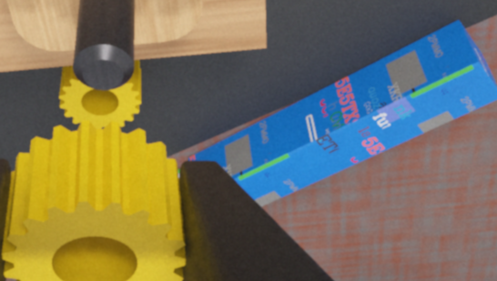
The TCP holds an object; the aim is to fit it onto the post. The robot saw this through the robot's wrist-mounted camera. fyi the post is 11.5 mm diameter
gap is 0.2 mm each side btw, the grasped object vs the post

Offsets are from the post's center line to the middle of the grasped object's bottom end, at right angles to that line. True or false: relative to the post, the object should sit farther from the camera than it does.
True
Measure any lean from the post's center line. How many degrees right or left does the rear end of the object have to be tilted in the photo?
2° left.
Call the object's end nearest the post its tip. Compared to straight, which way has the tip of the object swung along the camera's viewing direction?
Away from the camera
